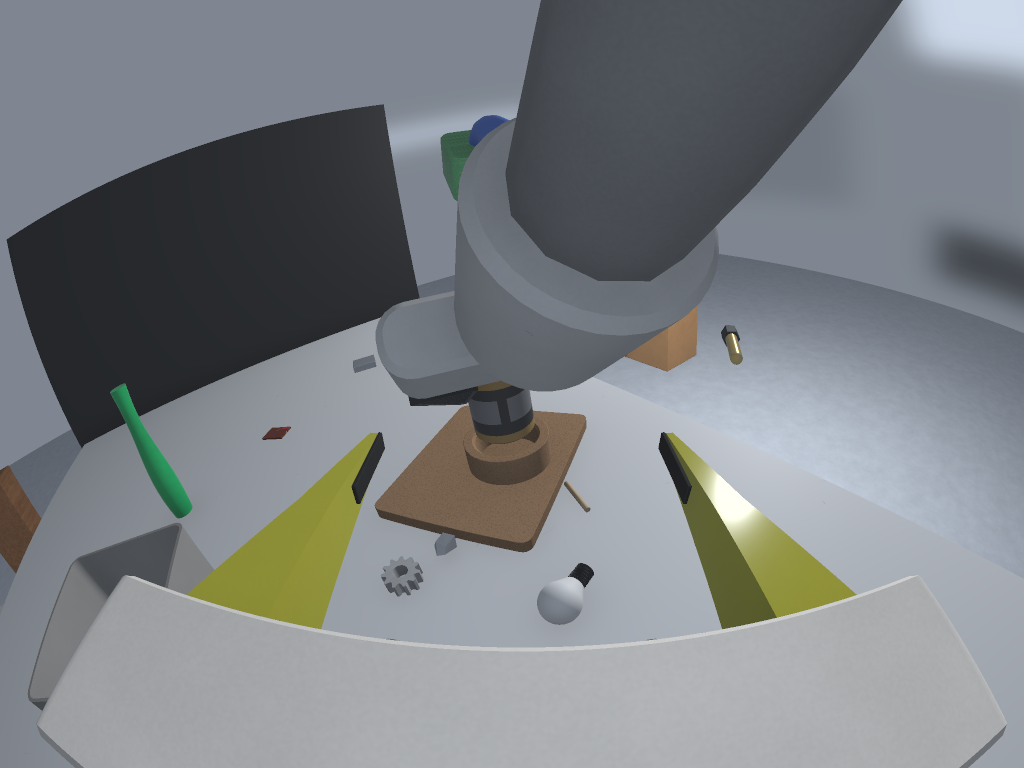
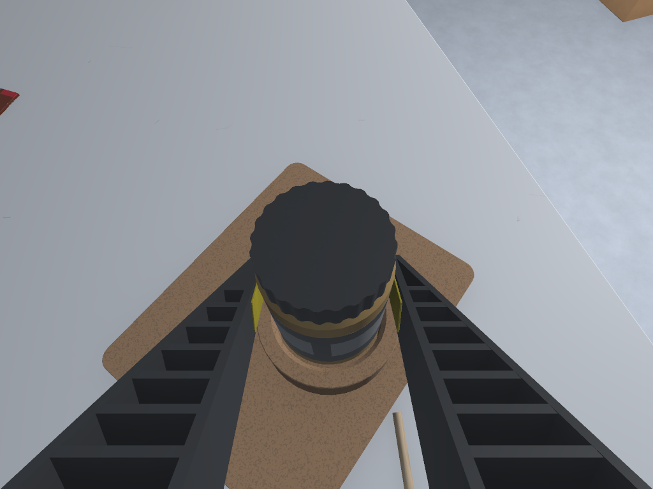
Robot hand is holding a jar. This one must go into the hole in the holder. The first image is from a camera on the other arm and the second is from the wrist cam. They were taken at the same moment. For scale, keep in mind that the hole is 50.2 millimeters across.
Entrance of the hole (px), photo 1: (505, 435)
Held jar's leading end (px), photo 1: (505, 428)
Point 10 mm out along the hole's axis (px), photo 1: (503, 424)
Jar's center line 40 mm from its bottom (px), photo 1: (496, 382)
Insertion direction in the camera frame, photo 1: [0.13, 0.88, 0.46]
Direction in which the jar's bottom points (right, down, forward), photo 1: [0.15, 0.87, 0.46]
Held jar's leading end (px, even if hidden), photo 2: (329, 312)
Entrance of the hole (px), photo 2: (328, 312)
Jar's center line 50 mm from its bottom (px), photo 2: (325, 266)
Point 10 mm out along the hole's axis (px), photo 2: (328, 305)
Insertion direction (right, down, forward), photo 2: [0.02, 0.46, 0.89]
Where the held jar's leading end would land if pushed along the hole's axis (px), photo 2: (329, 318)
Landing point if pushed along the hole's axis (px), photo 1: (507, 437)
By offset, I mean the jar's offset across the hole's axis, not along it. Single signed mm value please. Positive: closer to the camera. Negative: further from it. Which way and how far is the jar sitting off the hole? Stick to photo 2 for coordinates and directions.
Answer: 3
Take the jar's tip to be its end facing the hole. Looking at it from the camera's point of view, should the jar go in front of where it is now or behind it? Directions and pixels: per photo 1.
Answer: behind
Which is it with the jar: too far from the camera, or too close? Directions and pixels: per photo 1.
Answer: Too close to the camera, 3 mm.
